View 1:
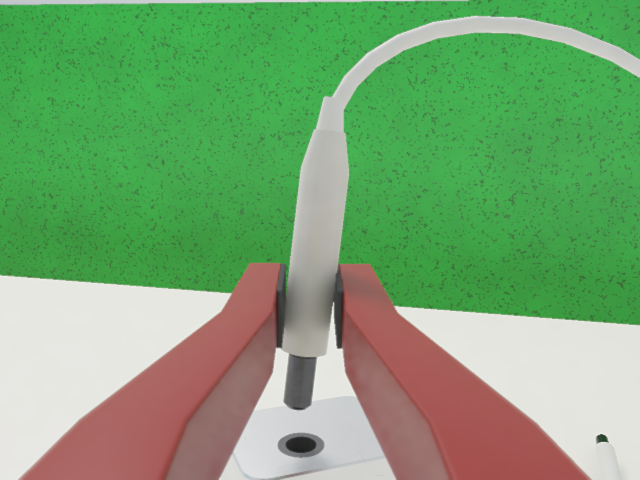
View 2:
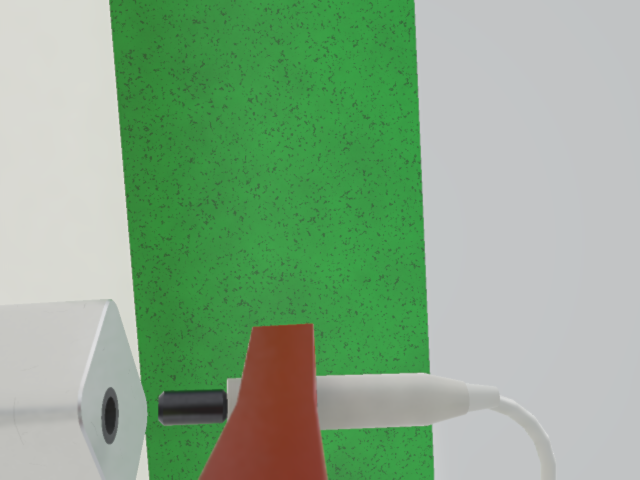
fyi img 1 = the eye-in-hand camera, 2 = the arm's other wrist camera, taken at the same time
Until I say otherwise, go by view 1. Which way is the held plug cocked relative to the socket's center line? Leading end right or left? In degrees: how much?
left, 6°

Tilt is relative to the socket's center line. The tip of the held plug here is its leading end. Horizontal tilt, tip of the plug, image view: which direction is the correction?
Right

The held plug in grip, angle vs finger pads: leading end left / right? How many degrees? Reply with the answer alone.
left, 6°

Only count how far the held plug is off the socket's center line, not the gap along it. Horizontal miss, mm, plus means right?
-0.8 mm

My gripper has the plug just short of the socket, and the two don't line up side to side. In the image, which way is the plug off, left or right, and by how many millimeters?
Left, 0.8 mm

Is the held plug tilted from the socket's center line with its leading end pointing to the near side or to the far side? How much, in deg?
near side, 7°
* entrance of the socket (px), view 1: (301, 444)
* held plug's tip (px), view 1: (296, 406)
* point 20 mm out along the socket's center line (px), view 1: (301, 347)
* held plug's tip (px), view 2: (158, 408)
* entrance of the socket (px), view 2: (110, 415)
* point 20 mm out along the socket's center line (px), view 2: (233, 408)
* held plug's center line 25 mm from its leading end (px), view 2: (311, 403)
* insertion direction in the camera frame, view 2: [-1.00, 0.06, -0.01]
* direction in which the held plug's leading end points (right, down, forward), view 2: [-0.99, -0.01, -0.16]
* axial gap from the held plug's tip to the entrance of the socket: 8.0 mm
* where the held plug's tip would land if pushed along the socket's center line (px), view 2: (109, 411)
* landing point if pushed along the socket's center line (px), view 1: (296, 444)

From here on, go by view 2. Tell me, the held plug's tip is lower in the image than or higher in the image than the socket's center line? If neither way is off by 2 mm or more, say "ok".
ok

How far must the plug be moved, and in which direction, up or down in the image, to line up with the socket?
0.7 mm down
